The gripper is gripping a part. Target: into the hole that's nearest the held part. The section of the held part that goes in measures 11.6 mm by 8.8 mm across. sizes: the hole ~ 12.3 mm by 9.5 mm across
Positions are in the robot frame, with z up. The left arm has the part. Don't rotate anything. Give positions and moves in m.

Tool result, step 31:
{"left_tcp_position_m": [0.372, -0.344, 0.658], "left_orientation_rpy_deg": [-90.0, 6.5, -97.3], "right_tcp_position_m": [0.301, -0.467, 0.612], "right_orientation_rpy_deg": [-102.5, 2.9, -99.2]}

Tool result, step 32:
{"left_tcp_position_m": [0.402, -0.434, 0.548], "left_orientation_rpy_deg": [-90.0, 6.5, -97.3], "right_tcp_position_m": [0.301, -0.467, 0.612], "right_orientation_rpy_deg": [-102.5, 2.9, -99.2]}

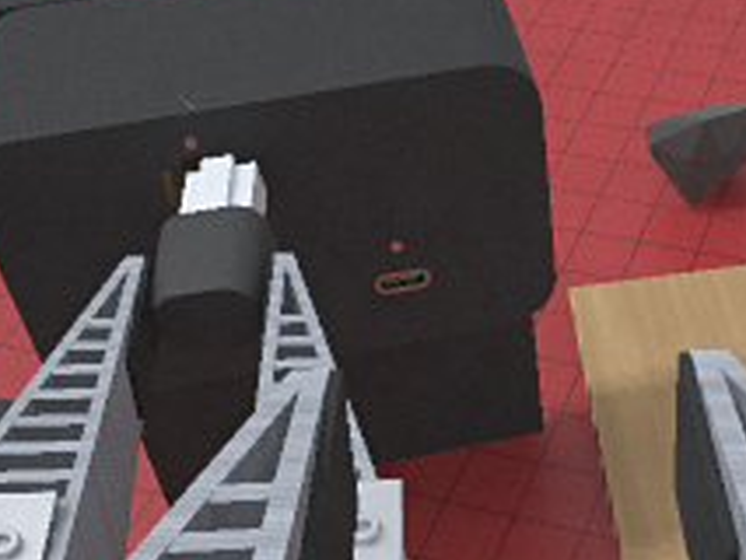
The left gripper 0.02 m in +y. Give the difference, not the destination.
[0.000, 0.020, 0.000]
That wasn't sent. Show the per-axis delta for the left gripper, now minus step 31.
[0.030, -0.090, -0.110]
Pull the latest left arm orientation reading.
[-90.0, 6.5, -97.3]
